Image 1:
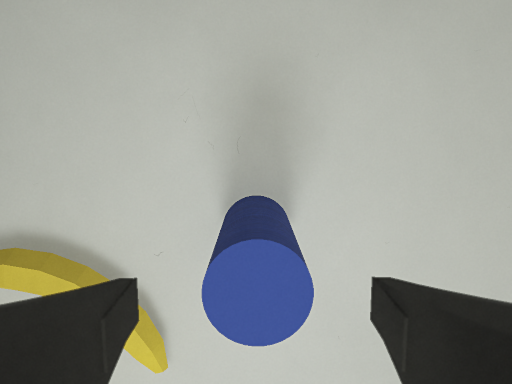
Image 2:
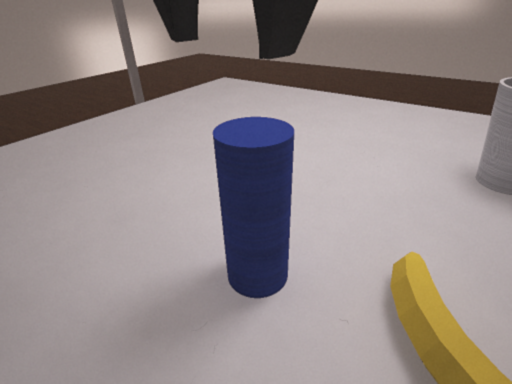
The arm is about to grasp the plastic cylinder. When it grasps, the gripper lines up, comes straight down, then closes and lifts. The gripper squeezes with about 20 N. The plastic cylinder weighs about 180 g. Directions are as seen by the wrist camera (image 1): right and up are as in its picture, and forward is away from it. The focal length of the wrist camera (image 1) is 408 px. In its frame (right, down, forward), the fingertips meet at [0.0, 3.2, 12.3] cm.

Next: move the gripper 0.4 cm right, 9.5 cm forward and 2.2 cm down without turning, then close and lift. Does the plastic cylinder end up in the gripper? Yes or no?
Yes

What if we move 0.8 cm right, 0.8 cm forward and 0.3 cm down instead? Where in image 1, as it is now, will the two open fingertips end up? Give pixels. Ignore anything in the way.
[171, 302] and [389, 301]

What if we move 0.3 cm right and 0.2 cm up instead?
[149, 293] and [381, 292]
